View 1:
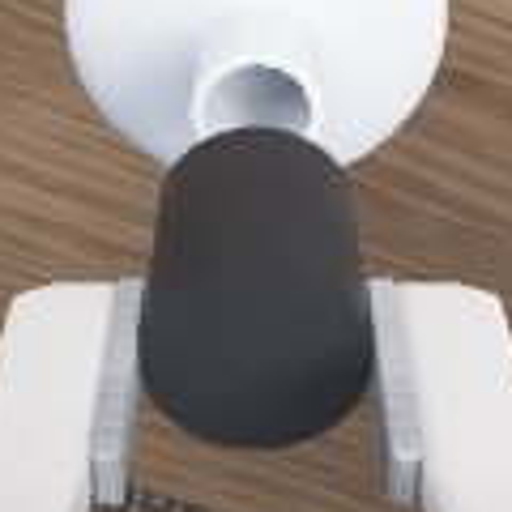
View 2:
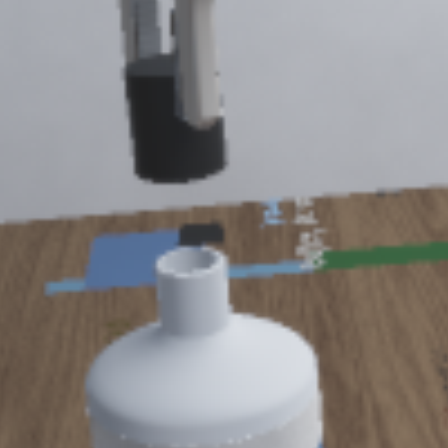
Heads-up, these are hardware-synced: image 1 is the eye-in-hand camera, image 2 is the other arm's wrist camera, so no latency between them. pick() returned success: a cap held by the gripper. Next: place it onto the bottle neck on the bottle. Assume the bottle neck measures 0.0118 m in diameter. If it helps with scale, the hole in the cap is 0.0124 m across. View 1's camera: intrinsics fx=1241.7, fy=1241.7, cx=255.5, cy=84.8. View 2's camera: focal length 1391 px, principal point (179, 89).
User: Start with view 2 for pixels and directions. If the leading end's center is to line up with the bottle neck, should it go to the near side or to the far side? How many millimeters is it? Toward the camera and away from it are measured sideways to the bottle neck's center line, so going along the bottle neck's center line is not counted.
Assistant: 0.2 mm to the near side
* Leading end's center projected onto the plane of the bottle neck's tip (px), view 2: (190, 260)
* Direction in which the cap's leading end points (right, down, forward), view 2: [0.10, 0.96, 0.26]
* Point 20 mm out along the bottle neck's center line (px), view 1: (258, 241)
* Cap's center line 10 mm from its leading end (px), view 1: (256, 289)
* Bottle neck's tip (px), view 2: (189, 260)
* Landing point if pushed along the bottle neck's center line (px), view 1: (256, 111)
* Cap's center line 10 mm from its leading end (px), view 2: (174, 109)
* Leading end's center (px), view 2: (181, 168)
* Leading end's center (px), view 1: (256, 210)
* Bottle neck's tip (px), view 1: (257, 114)
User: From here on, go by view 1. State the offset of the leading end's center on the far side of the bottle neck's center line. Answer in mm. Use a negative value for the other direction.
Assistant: -0.2
